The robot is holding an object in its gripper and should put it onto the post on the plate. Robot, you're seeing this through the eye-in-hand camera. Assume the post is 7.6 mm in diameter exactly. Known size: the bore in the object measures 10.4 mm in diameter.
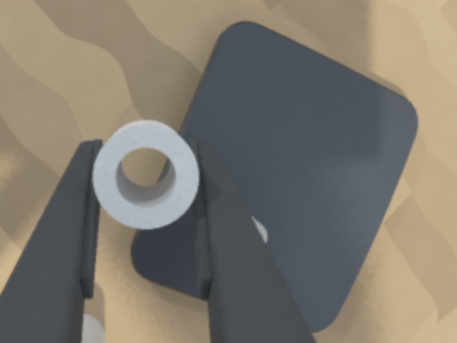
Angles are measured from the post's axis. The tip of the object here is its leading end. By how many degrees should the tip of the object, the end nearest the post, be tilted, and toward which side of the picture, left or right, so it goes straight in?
2.6° to the left
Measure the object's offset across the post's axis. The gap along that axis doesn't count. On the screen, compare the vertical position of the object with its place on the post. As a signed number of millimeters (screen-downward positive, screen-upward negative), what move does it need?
+18.3 mm
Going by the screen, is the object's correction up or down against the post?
The correction is down on the screen.
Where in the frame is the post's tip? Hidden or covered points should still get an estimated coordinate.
(252, 239)
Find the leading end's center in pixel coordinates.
(145, 162)
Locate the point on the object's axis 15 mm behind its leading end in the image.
(145, 172)
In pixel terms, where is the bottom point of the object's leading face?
(145, 203)
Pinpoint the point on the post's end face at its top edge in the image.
(253, 228)
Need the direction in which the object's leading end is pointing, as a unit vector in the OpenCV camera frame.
[0.01, -0.04, 1.00]
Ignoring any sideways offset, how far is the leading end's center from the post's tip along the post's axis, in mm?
1.5 mm
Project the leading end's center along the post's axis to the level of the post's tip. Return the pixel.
(145, 161)
